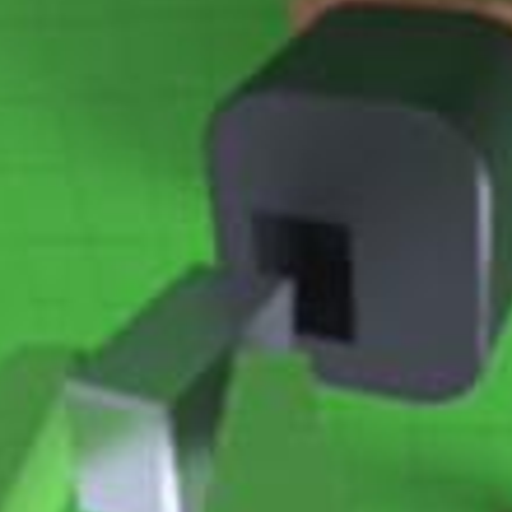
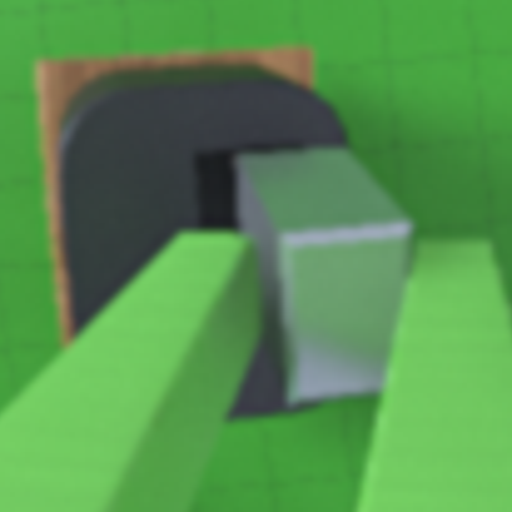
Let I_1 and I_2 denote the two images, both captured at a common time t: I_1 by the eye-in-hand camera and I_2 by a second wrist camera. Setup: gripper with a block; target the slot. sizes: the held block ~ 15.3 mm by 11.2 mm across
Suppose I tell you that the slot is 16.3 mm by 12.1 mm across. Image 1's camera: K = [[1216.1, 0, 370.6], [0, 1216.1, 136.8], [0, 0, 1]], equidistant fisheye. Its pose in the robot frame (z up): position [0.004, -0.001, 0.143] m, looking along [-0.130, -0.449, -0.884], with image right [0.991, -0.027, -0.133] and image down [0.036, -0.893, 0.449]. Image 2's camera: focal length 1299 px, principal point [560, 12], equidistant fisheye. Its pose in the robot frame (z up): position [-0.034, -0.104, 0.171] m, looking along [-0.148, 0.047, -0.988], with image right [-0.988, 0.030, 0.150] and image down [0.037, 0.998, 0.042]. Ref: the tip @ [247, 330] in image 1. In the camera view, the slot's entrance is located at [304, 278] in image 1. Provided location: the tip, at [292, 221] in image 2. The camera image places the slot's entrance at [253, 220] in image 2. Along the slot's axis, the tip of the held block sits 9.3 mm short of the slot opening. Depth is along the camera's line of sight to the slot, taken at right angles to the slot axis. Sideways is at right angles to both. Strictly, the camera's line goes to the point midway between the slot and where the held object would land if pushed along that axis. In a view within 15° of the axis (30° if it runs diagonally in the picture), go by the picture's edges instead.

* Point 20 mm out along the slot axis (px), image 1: [226, 382]
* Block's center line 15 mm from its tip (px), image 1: [181, 398]
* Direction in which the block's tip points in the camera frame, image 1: [0.35, -0.33, 0.88]
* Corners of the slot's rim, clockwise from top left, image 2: [193, 152], [302, 143], [313, 286], [205, 297]
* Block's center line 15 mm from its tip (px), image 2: [321, 269]
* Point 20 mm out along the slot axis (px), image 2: [283, 259]
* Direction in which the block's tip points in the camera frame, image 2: [-0.37, -0.14, 0.92]
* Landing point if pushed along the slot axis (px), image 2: [278, 206]
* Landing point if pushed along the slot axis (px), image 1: [281, 285]
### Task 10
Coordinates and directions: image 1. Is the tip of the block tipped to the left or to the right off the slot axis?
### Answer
Right
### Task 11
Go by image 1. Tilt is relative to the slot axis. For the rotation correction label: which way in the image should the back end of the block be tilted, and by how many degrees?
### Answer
Right, 4°
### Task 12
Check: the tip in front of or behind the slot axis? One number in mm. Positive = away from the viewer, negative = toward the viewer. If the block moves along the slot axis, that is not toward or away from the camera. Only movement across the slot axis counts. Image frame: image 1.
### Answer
2.8
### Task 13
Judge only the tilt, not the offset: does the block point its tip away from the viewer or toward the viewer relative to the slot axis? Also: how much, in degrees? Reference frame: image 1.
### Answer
5° away
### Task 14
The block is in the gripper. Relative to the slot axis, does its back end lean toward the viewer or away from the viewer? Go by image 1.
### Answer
Toward
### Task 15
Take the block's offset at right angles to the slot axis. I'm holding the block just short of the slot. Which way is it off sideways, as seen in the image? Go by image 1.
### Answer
Left.
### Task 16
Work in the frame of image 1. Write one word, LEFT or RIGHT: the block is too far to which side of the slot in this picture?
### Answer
LEFT
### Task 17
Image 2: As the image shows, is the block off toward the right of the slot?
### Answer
Yes
